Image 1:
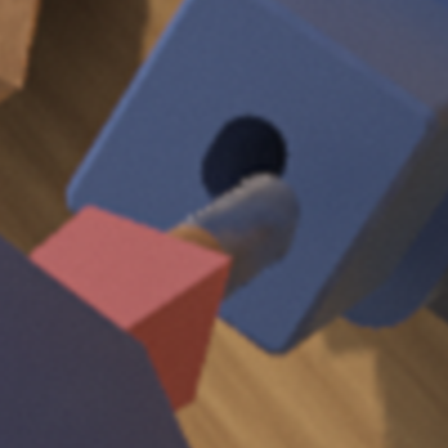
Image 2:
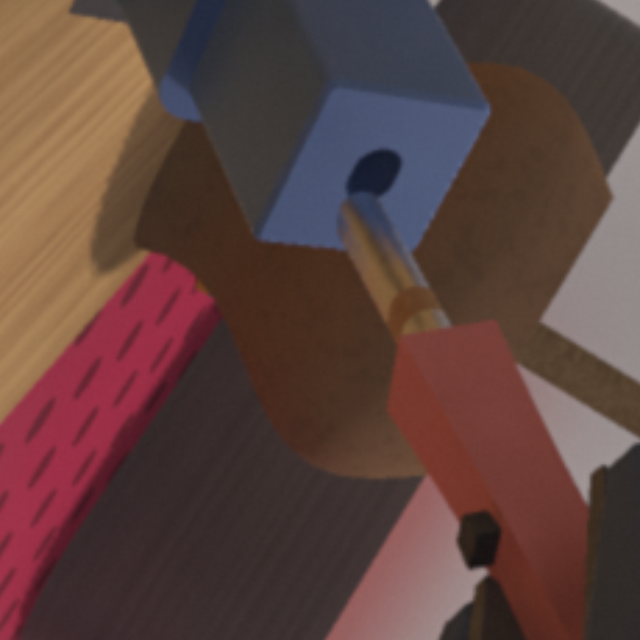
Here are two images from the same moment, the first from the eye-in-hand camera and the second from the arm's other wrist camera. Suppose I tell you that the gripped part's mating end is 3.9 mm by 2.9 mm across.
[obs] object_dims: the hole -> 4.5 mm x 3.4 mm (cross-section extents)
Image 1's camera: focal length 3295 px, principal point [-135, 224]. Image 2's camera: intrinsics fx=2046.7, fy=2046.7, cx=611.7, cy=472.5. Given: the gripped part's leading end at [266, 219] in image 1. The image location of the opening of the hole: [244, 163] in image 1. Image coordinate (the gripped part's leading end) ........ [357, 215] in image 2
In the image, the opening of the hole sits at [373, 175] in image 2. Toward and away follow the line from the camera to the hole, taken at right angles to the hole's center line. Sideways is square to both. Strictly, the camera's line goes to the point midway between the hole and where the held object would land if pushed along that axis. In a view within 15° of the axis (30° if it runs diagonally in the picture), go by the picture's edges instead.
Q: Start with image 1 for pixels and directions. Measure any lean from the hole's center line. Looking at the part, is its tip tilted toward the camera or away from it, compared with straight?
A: toward
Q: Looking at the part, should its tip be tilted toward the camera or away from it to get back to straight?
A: away
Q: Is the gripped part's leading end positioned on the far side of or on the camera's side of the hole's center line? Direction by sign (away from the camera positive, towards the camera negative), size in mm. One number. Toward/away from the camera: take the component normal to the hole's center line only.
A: -1.2
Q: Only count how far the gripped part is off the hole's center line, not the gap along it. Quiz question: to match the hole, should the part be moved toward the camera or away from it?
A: Away from it
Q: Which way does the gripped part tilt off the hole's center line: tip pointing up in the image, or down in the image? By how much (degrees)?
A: Up, 1 degree
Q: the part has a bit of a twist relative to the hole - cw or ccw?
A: ccw
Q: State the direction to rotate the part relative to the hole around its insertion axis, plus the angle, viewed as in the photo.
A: clockwise, 17°
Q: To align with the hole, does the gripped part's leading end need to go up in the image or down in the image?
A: Up
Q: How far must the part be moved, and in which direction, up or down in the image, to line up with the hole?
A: 2.5 mm up
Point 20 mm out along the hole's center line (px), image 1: [74, 256]
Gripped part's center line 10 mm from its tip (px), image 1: [179, 278]
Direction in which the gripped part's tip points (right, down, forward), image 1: [0.45, -0.23, 0.86]
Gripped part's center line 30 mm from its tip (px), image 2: [550, 562]
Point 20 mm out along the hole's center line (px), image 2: [486, 397]
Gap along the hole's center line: 4.2 mm
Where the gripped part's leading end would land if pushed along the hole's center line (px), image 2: [335, 170]
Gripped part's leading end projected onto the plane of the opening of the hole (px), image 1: [296, 200]
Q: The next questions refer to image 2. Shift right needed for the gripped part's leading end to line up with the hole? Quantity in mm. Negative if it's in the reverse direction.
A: 2.1
